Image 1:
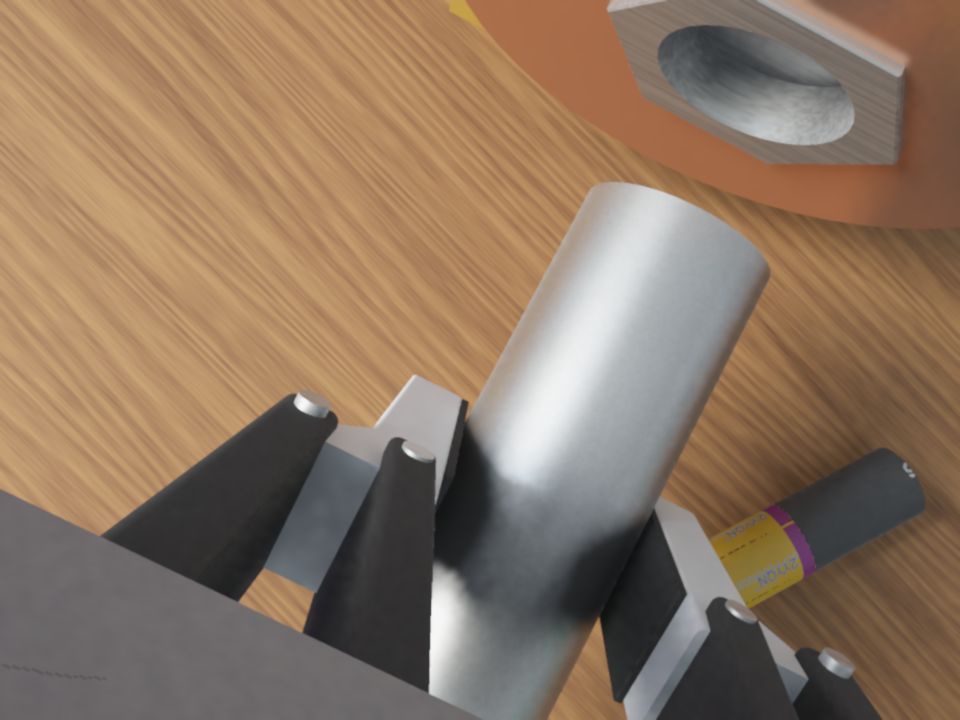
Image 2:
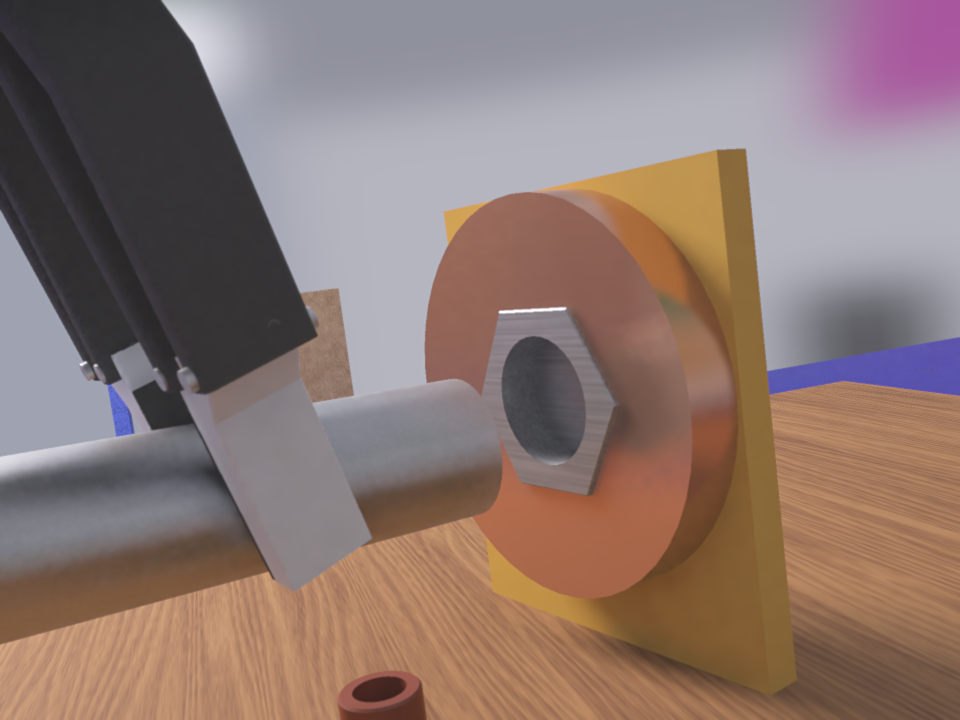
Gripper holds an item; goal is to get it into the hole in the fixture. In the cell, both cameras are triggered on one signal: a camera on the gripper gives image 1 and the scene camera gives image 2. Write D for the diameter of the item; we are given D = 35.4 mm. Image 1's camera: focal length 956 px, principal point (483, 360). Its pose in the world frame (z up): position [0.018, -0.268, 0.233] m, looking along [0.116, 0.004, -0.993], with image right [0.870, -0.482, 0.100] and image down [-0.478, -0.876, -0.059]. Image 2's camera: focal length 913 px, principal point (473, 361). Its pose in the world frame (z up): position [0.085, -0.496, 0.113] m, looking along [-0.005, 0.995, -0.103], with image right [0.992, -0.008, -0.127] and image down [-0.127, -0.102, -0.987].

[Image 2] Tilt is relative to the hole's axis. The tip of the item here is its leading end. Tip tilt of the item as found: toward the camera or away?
As found, the tip is tilted 2° toward the camera.
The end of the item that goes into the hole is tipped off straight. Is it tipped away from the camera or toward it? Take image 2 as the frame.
toward
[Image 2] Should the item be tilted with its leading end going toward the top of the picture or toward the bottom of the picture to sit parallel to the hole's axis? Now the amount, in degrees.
Up, 2°
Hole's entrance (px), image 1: (752, 89)
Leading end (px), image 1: (676, 237)
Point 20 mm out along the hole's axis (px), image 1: (704, 189)
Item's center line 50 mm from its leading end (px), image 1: (547, 485)
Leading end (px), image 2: (462, 446)
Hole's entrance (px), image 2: (541, 400)
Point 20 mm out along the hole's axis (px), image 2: (482, 415)
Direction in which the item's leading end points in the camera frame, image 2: [0.83, -0.14, 0.53]
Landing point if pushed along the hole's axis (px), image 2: (545, 425)
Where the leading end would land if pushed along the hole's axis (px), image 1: (741, 103)
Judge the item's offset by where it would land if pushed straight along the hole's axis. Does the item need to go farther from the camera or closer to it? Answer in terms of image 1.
Closer to the camera, by 6.8 mm.
